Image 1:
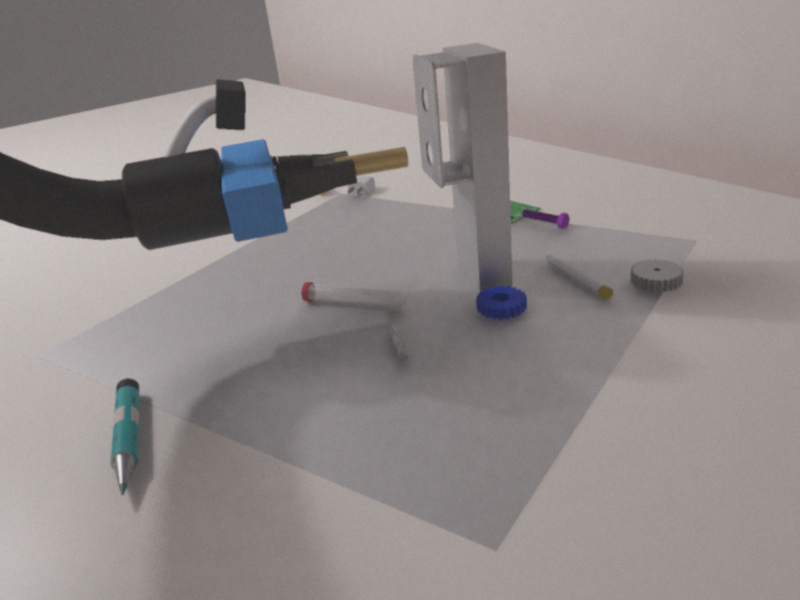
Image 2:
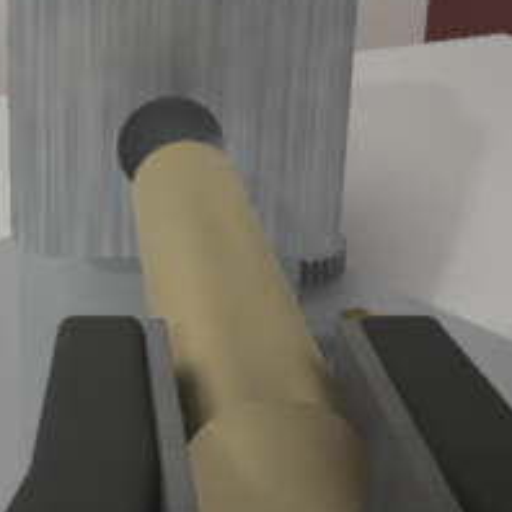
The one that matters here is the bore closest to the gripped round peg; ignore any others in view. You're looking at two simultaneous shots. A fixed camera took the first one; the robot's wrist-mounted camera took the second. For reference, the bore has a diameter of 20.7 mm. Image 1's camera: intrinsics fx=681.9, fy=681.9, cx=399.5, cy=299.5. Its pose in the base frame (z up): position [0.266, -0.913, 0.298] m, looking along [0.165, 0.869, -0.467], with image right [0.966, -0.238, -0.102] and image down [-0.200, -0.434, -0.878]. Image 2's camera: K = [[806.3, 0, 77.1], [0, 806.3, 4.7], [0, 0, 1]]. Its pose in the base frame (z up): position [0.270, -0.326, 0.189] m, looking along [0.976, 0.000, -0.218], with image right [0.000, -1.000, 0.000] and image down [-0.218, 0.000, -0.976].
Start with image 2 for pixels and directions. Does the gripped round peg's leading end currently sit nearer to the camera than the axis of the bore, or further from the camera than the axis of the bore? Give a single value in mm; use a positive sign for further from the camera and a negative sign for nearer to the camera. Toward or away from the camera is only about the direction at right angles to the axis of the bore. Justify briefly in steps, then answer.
Image 2: tip at (185, 192), bore at (170, 148)
Image 1: tip at (405, 156), bore at (429, 154)
Let g be the gap along the axis, d the offset away from image 2's camera, and s the offset to the right in image 2
s ≈ 0.3 mm
In image 2 it looks 7.6 mm out along the axis: 0.4 g + 0.92 d = 7.6
In image 1 it looks 20.4 mm out along the axis: 0.97 g - 0.24 s = 20.4
Solving: g = 21.1 mm, d = -0.9 mm
So: -0.9
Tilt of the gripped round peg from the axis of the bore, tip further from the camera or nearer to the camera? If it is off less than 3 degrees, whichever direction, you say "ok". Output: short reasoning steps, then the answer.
Tip at (185, 192)
50 mm back along its center line: (249, 402)
If it were straight, that would be at (247, 402)
The difference has a component of 0.4 px further from the camera
At about 8.21 px/mm, that's 0.4 / 8.21 = 0.0 mm
Its tail end leans asin(0.0 / 50) = 0° that way
So: ok
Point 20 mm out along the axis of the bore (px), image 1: (407, 157)
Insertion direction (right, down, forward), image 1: [0.97, -0.20, 0.16]
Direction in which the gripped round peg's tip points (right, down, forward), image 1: [0.97, -0.20, 0.17]
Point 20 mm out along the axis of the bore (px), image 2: (184, 194)
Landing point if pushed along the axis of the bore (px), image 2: (171, 143)
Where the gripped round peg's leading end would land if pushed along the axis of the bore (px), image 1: (429, 152)
